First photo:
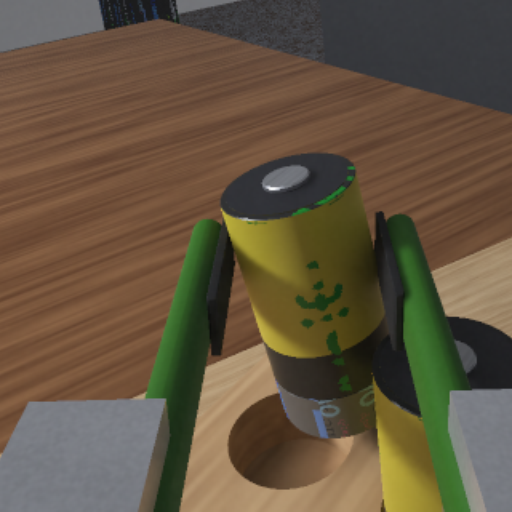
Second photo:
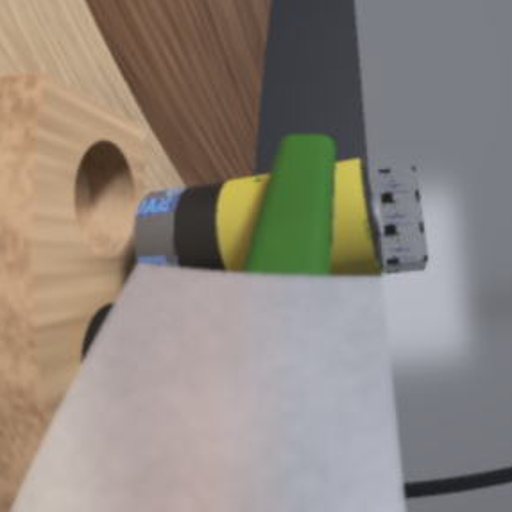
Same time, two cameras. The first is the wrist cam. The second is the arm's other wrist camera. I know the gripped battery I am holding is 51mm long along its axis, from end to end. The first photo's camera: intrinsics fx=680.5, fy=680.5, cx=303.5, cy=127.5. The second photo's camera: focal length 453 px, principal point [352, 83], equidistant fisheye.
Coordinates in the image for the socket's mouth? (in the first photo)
[290, 435]
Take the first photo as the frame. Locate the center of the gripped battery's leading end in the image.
[343, 390]
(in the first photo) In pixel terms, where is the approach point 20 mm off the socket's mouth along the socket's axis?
[279, 361]
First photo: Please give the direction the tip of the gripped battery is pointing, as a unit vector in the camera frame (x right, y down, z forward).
[0.23, 0.91, 0.35]
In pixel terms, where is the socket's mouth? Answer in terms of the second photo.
[108, 198]
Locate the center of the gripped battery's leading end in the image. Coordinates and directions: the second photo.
[163, 244]
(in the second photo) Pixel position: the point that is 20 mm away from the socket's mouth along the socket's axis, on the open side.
[184, 199]
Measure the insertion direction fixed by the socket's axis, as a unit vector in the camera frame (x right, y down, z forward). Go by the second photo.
[-1.00, 0.07, 0.01]
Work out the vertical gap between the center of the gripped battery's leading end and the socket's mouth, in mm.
11.2 mm
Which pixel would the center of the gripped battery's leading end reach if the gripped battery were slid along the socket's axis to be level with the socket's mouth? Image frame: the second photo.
[123, 243]
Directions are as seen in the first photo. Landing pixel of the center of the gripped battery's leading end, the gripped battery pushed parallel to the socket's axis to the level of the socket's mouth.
[348, 431]
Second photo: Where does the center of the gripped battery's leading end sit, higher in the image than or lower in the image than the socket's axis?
lower
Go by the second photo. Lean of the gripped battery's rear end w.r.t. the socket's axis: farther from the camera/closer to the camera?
closer
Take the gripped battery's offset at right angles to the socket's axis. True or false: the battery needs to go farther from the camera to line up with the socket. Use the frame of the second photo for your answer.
False
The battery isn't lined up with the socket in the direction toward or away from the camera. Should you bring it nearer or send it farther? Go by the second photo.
Nearer
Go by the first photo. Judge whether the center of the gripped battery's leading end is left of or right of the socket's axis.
right
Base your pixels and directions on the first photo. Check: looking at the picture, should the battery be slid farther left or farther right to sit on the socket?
Farther left
